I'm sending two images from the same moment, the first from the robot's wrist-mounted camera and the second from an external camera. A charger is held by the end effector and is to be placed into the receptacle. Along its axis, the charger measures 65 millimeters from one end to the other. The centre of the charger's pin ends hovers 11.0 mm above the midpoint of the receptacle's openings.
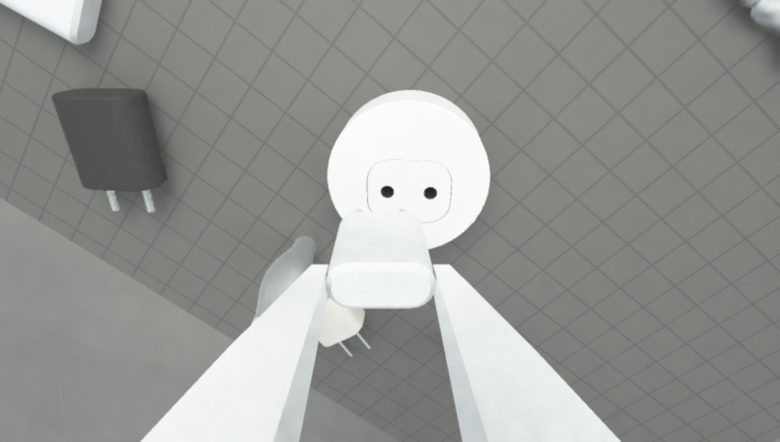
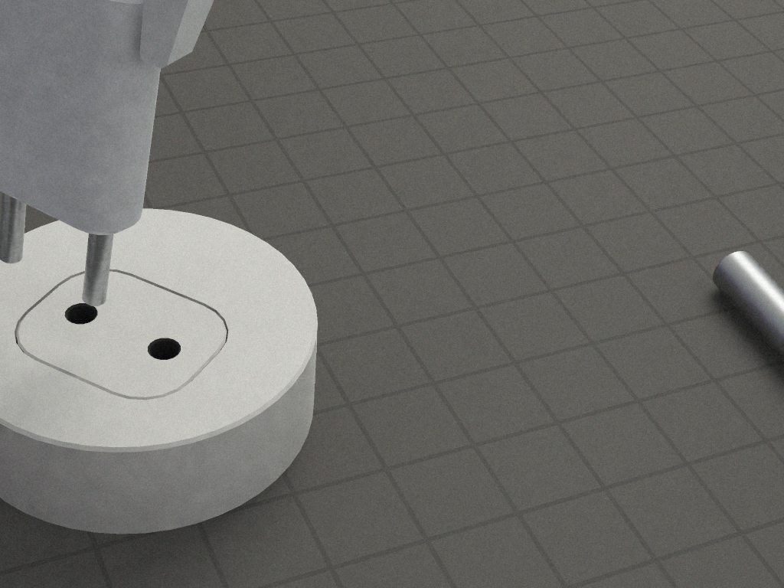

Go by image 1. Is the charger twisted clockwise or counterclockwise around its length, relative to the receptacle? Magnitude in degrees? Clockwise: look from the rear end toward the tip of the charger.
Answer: 0°

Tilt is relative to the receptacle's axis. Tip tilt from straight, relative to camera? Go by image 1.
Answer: 8° away from the camera.

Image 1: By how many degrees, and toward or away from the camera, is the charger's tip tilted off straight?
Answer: 8 degrees, away from the camera.

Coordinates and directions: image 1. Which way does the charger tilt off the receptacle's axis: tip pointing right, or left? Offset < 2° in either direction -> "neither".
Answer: left

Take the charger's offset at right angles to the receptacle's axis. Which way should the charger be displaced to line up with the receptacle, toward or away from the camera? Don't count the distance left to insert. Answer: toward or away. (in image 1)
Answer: toward

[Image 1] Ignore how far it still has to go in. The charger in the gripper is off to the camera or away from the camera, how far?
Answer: Away from the camera, 6.3 mm.
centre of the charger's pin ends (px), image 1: (380, 212)
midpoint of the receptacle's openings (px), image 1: (408, 192)
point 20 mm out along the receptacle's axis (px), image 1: (407, 212)
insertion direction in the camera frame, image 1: [0.09, -0.46, 0.88]
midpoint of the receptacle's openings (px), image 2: (122, 331)
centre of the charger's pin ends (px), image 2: (51, 279)
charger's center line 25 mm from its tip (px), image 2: (61, 164)
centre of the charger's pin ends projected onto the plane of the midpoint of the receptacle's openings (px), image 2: (56, 324)
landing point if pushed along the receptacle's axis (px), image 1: (382, 202)

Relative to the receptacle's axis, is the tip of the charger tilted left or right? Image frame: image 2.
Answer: left

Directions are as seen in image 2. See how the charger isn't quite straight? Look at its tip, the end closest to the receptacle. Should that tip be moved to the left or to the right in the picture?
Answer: Right
